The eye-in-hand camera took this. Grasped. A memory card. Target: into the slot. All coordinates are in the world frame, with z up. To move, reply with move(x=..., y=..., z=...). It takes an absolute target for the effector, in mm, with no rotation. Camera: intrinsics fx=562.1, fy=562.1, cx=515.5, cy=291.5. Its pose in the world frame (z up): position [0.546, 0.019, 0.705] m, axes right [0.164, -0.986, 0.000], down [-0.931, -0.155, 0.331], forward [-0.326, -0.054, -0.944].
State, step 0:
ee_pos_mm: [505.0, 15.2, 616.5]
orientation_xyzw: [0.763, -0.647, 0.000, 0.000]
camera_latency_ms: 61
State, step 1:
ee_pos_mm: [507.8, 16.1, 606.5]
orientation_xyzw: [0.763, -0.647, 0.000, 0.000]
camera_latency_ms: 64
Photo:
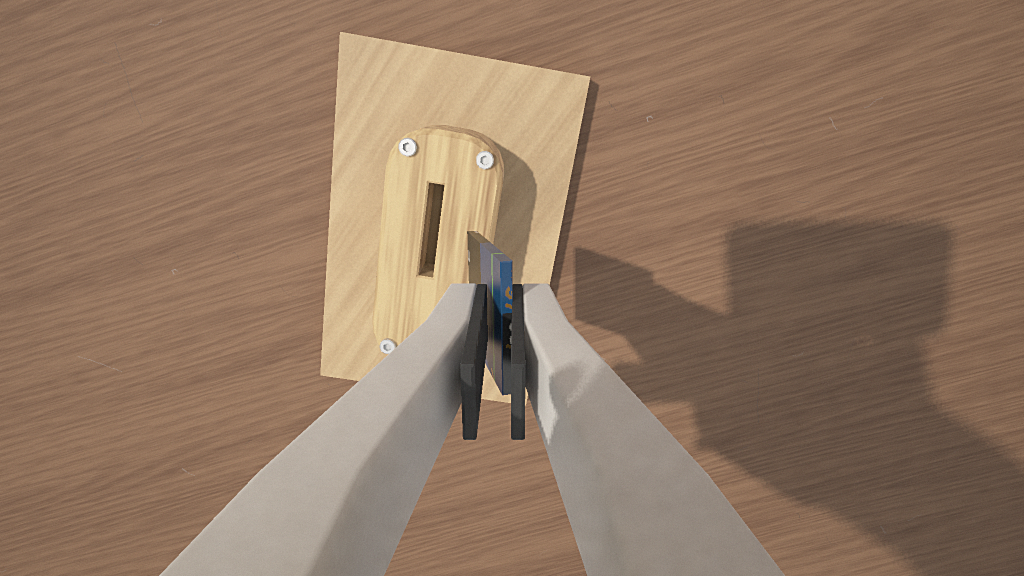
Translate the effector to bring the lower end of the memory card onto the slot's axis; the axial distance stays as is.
move(x=510.4, y=30.3, z=606.5)
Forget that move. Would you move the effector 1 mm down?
move(x=507.8, y=16.1, z=605.5)
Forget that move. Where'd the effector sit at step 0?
[505.0, 15.2, 616.5]
